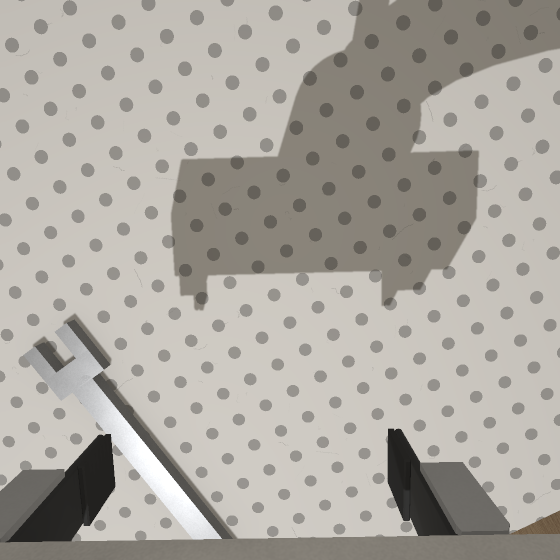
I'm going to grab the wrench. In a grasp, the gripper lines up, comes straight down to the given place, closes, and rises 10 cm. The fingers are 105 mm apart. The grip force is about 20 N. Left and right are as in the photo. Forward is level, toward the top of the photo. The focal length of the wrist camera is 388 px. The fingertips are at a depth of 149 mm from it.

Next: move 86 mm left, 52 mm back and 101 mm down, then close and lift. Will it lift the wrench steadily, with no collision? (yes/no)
yes

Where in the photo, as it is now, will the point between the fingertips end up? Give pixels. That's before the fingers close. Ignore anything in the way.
[133, 441]

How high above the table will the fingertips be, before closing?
5 mm
